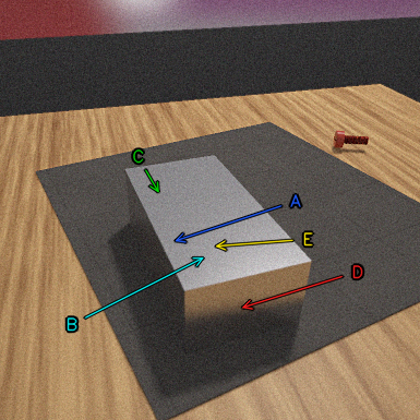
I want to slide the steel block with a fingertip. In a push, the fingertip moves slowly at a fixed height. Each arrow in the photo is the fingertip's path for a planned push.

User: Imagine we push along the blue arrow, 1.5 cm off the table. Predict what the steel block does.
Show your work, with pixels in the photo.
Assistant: The push goes from (281, 205) to (176, 240).
In the photo, it goes mostly left.
The center of mass is at (202, 237). Projected to the push's height, it's at (202, 245).
The push's line passes above the center of mass.
Pushing left, above the center of mass, turns it counterclockwise.
Answer: It slides, and turns counterclockwise by about 20° (seen from above).
